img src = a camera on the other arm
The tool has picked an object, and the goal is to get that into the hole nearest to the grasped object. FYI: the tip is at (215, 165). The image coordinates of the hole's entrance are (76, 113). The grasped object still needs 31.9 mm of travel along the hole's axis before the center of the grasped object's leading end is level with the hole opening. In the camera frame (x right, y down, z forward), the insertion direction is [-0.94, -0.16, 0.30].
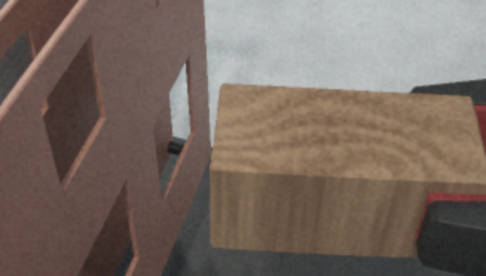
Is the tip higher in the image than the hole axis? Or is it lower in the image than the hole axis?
lower
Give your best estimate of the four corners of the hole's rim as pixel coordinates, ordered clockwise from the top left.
(91, 32), (106, 118), (62, 193), (40, 107)
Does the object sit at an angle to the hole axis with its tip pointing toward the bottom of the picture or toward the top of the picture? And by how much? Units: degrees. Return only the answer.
down, 7°
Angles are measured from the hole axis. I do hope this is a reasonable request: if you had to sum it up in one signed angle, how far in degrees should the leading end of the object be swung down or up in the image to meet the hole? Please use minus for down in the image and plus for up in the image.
+7°
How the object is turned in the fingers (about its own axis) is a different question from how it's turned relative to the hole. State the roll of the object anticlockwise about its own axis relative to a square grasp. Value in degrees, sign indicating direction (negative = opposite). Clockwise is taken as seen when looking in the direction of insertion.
3
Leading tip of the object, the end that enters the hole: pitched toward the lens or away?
Toward the lens
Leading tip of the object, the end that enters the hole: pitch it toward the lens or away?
Away
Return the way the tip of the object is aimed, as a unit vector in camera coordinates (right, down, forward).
[-0.99, -0.05, 0.15]
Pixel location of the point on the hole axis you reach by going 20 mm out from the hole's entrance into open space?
(165, 129)
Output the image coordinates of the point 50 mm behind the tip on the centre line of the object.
(461, 178)
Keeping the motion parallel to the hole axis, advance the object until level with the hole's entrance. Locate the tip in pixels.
(70, 137)
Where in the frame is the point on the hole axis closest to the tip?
(221, 139)
